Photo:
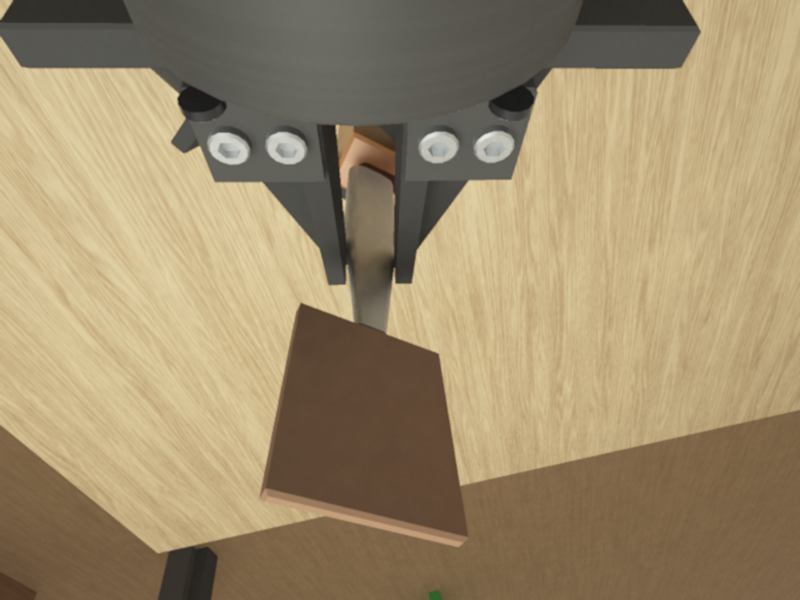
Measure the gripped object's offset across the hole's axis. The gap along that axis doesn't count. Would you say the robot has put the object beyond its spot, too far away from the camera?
No
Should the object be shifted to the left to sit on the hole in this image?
No
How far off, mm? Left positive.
3 mm
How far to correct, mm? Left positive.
-3 mm
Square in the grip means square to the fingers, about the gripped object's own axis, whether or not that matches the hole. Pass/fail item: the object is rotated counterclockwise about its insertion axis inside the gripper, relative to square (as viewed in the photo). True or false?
False
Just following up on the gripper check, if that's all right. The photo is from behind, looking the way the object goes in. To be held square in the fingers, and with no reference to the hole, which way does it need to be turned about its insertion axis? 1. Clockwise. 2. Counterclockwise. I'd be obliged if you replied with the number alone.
2
